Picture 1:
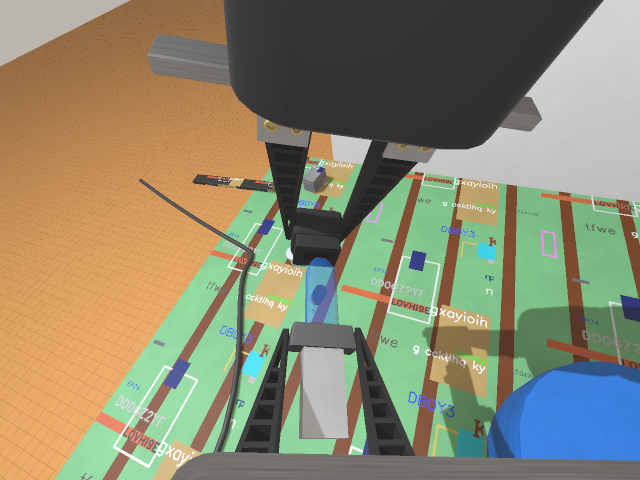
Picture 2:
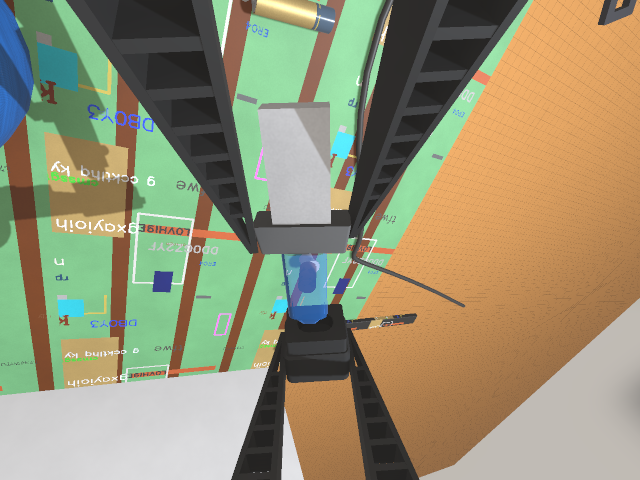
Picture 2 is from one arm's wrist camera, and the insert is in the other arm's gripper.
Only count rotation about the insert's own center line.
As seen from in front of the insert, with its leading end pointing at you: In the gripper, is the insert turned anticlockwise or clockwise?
Anticlockwise
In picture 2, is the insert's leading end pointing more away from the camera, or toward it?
Away
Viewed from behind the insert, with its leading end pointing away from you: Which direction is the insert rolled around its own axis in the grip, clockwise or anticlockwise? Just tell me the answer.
Clockwise
